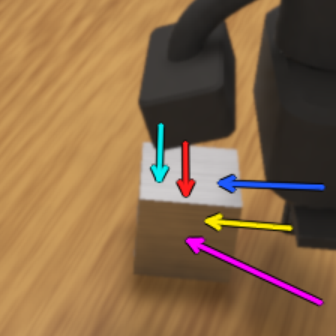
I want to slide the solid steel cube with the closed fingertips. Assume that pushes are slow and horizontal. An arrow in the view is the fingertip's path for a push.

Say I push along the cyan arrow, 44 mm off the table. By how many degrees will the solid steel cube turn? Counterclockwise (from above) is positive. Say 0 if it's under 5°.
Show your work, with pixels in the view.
The push goes from [161, 125] to [159, 179].
In the view, it goes mostly down.
The center of mass is at [185, 211]. Projected to the push's height, it's at [189, 180].
The push's line passes left of the center of mass.
Pushing down, left of the center of mass, turns it counterclockwise.
Answer: 36
